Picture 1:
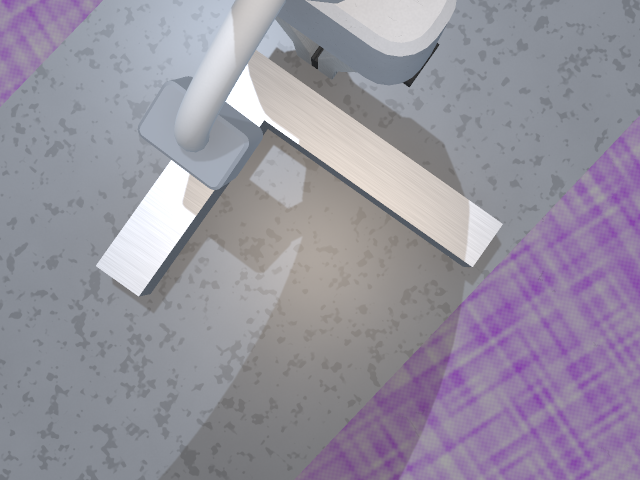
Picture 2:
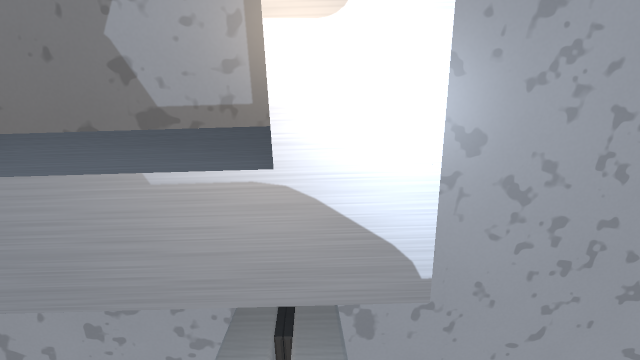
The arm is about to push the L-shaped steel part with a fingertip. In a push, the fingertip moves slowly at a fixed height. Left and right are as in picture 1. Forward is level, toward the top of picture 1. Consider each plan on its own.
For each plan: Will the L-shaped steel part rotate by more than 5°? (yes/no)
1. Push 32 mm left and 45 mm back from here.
yes
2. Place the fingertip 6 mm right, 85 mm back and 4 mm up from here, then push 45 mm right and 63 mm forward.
yes
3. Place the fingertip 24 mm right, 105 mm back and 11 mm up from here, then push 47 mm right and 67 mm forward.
yes
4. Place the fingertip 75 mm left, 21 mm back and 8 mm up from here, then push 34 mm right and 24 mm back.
no
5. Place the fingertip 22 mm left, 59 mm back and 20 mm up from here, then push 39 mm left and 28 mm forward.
no
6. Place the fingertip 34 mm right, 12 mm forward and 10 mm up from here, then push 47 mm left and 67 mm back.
no
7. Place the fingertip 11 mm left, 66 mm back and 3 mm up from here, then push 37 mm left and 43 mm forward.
no
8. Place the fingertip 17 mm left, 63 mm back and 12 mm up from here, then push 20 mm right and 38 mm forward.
no
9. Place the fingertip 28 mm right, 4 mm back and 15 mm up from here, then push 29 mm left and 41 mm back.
no
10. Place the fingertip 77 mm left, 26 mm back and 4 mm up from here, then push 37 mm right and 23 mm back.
no
